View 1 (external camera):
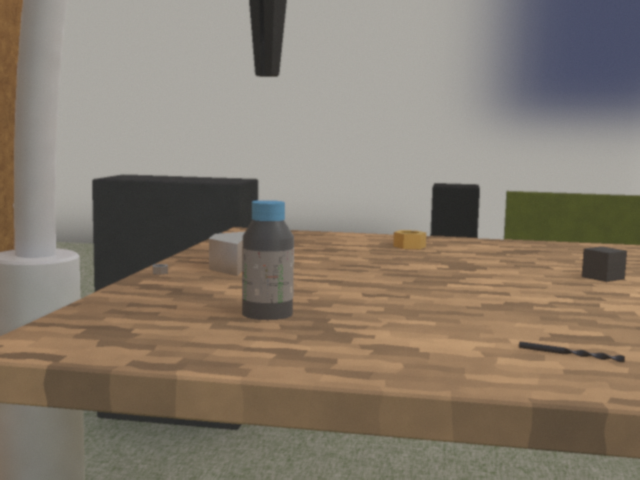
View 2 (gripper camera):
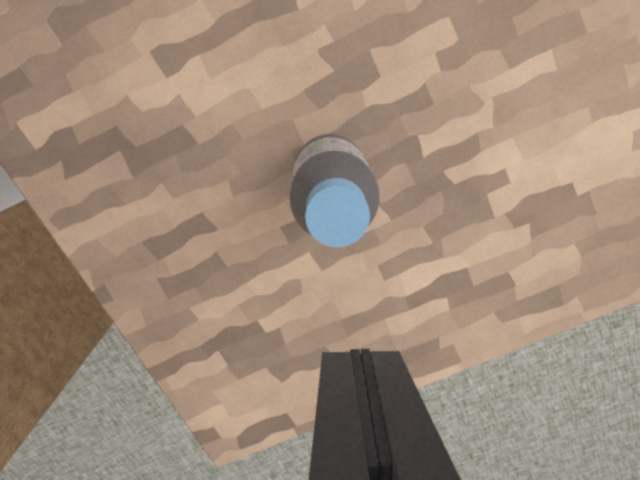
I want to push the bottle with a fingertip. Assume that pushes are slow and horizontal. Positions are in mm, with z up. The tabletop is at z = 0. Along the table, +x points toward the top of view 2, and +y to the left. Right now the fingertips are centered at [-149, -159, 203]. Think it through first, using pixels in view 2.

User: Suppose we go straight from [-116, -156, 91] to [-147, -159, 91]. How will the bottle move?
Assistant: Center of mass: [332, 186]
Path: [330, 145] to [337, 214]
The push is 91 mm up, and the edge of the base is 22 mm past the center of mass.
Tipping takes table friction over about 0.2, and most tables have more.
Answer: It starts to tip over.
